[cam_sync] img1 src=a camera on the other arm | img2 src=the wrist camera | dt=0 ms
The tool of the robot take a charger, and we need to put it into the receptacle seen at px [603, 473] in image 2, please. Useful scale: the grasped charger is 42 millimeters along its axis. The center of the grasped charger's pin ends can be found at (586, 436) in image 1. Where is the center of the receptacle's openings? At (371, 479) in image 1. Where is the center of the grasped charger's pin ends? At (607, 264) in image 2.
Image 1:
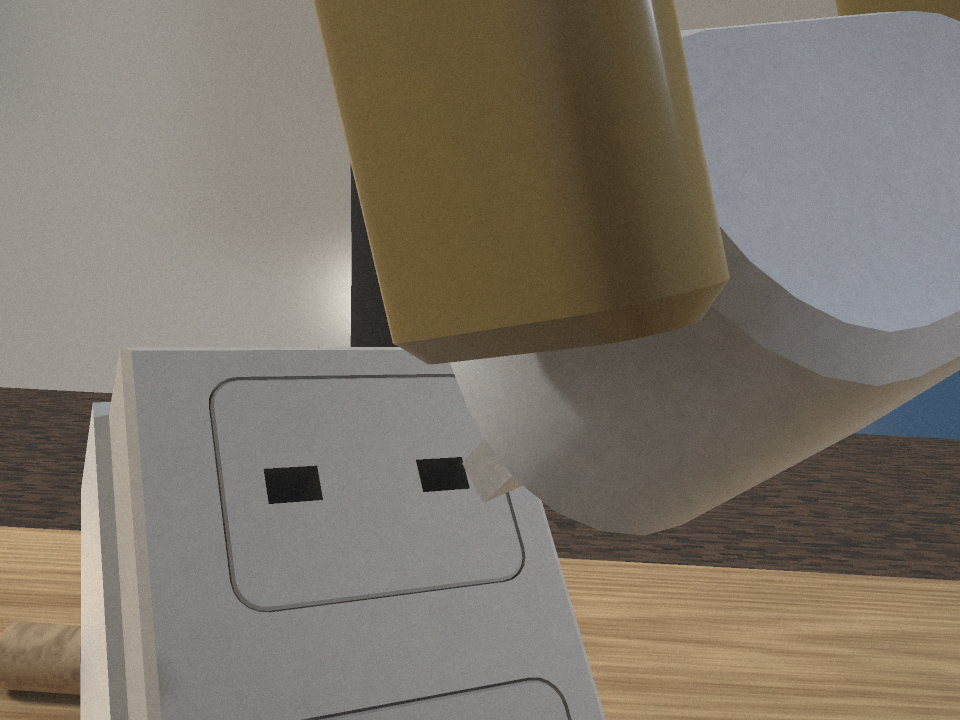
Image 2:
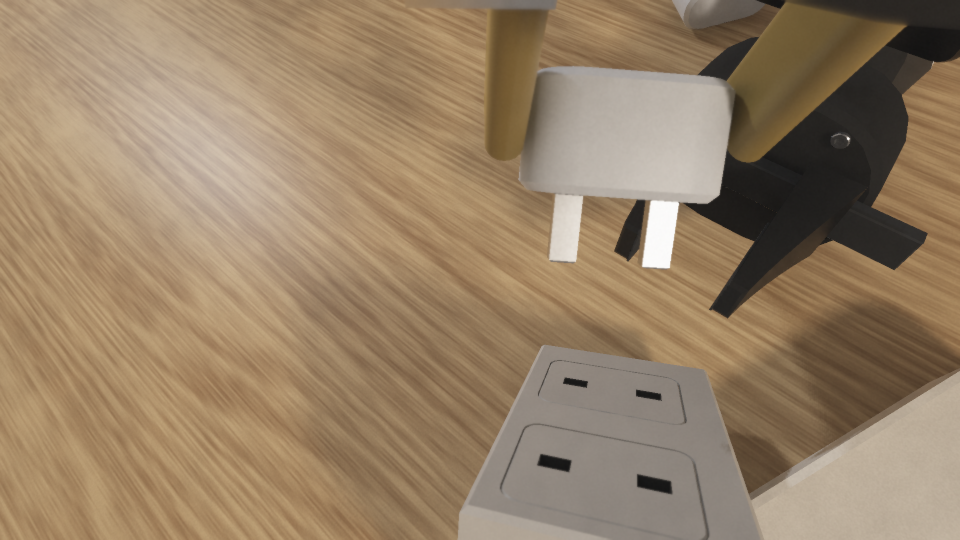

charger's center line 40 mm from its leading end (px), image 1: (896, 163)
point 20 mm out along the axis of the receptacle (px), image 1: (419, 410)
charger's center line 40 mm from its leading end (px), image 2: (628, 88)
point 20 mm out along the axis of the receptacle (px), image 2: (613, 391)
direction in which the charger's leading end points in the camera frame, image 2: [-0.07, 0.98, 0.20]
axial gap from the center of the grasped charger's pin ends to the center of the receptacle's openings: 44.4 mm
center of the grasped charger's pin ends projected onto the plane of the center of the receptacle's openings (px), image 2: (587, 433)
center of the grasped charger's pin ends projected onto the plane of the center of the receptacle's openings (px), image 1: (428, 587)
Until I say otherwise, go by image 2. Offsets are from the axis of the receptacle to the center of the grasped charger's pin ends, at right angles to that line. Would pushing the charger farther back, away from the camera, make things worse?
Yes
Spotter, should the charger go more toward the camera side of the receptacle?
Yes
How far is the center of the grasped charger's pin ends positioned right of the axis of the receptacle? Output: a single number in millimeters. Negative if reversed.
-4.8
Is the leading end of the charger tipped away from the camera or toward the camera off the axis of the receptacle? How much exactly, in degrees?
toward, 2°
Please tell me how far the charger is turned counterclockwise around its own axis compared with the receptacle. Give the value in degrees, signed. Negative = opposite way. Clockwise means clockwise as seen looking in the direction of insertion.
17
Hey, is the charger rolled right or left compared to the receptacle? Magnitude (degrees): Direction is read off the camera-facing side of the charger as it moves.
right, 17°
